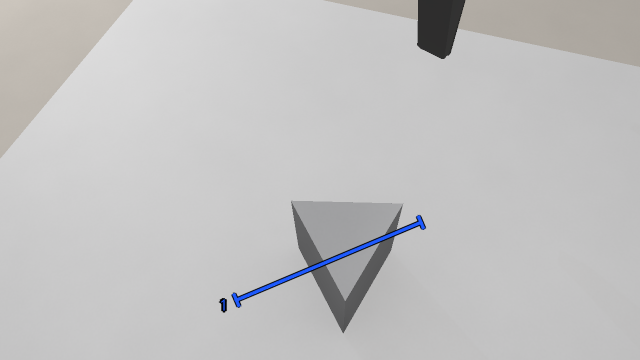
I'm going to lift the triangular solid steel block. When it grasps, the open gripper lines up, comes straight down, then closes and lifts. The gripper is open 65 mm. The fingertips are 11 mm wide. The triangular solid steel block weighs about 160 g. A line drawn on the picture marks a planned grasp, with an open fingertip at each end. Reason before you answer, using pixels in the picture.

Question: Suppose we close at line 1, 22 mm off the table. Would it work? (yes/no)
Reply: Open fingertips: (236, 300) and (420, 222)
Way in: clear.
The fingers overlap it by 15 mm from their tips.
Width at the pads: 30 mm
Once gripped, the pads press on it head-on.
Weight: about 160 g
Center of mass: (345, 256), 5 mm horizontally from the middle of where it's gripped
The pads can hold that.
Answer: yes
